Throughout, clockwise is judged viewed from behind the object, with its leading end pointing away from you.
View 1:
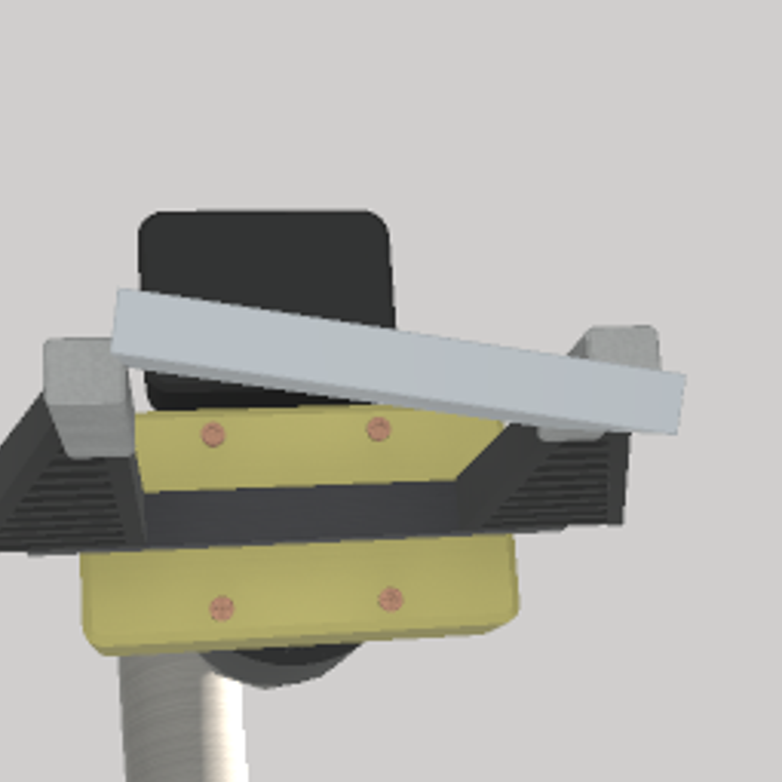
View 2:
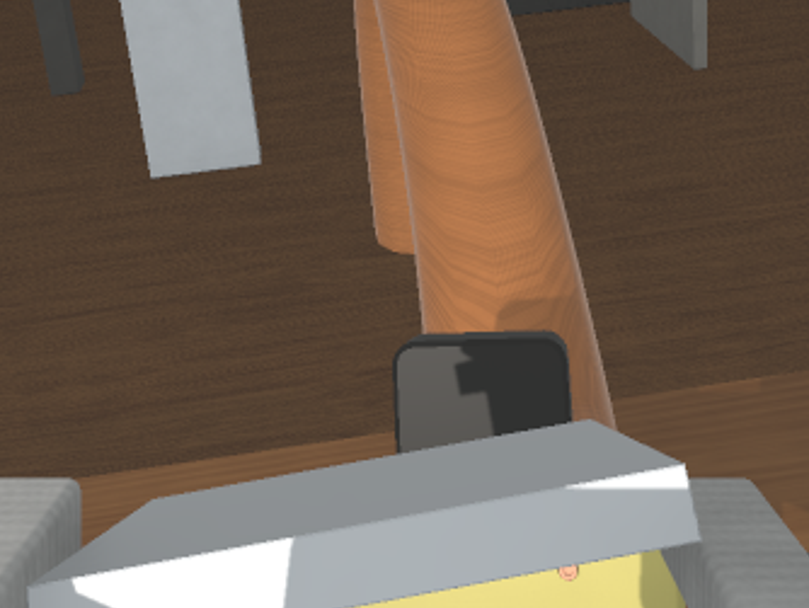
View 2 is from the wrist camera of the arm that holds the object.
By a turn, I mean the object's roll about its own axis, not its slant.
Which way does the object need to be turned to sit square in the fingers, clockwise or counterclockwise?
clockwise

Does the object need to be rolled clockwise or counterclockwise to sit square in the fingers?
clockwise

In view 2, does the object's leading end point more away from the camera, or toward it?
away
